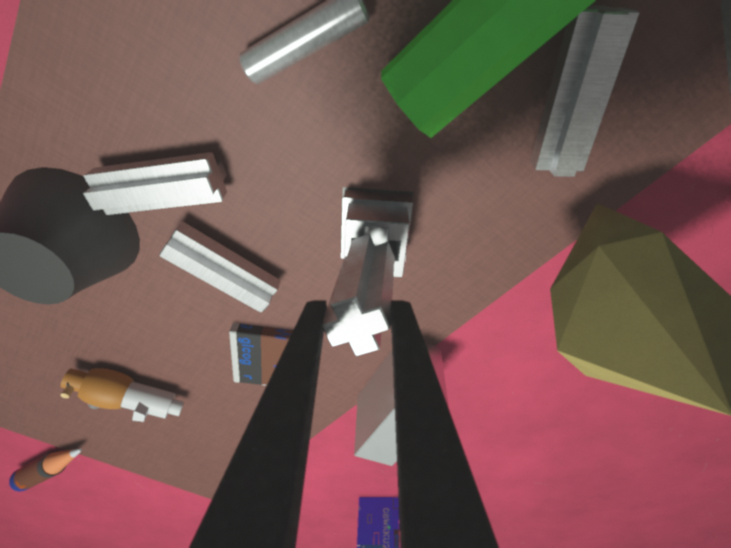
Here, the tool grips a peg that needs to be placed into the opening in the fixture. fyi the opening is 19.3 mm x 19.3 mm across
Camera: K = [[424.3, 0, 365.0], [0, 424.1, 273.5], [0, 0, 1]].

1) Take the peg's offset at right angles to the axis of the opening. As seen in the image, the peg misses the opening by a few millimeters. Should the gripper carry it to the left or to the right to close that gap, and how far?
To the right, 2.1 mm
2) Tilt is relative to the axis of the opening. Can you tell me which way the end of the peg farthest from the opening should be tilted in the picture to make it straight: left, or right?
Right
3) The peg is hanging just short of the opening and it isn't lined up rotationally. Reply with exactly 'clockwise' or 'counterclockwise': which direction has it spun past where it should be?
counterclockwise
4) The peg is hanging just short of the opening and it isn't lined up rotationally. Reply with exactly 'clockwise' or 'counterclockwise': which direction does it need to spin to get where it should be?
clockwise
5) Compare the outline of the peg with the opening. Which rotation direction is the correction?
Clockwise
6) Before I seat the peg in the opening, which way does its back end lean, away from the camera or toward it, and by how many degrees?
Toward the camera, by 8 degrees.
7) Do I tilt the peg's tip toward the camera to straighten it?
Yes.
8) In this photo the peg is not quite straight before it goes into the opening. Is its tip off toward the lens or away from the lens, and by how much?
Away from the lens, 8°
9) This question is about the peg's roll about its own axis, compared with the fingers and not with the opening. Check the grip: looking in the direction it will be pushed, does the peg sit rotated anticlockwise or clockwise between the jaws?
It sits rotated anticlockwise between the jaws.
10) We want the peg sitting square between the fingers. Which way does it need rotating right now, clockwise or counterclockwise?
It needs rotating clockwise, by 22°.
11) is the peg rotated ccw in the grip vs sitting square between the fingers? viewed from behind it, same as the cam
yes
